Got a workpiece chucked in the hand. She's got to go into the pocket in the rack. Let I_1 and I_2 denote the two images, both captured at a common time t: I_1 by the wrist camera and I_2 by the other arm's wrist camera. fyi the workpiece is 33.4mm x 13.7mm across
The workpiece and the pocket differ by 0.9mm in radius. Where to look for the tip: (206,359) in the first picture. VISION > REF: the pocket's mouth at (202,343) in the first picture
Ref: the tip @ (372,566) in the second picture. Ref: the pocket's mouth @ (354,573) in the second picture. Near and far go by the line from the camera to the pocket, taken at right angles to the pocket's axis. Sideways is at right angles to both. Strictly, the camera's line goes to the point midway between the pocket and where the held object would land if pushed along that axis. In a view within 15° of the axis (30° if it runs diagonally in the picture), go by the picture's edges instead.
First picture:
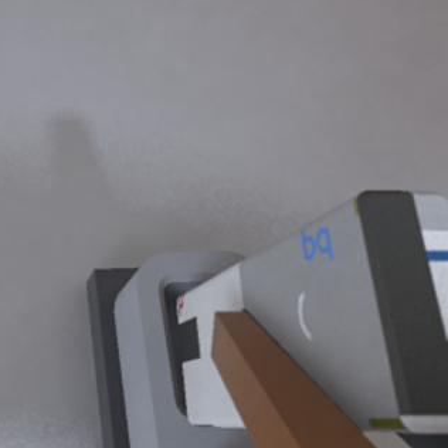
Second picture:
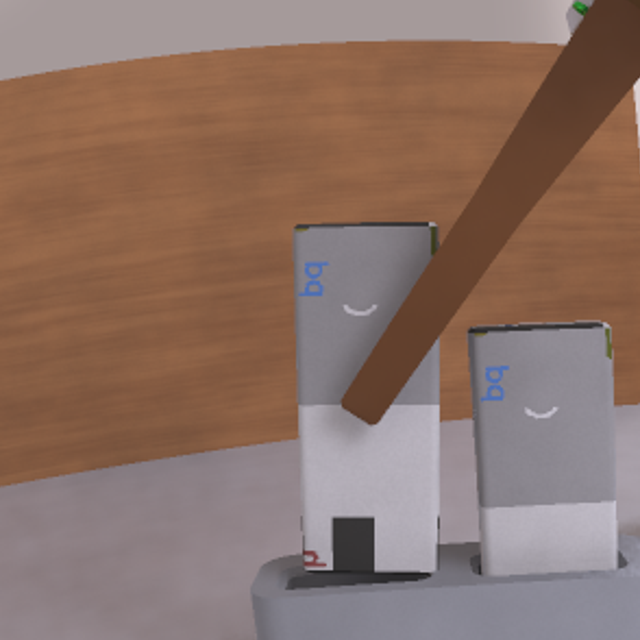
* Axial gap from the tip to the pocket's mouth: 1 mm
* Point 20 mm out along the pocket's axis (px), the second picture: (347,495)
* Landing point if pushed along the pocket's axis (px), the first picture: (205,359)
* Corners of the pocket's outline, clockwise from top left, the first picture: (163,280), (218,278), (243,410), (184,413)
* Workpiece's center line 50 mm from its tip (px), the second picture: (369,366)
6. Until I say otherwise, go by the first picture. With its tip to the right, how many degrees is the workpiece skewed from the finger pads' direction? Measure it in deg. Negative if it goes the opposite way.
-2
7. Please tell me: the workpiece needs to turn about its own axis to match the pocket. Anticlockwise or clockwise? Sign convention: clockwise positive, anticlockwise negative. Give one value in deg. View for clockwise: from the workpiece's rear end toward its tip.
-2
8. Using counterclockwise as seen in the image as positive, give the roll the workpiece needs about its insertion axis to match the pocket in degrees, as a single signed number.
2
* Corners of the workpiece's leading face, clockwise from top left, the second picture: (313,559), (435,561), (434,574), (306,573)
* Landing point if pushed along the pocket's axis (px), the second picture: (372,571)
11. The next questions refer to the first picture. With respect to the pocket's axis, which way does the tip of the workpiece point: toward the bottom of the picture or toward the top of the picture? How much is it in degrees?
Up, 4°
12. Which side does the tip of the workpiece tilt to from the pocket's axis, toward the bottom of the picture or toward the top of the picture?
Up
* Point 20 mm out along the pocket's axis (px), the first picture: (230,327)
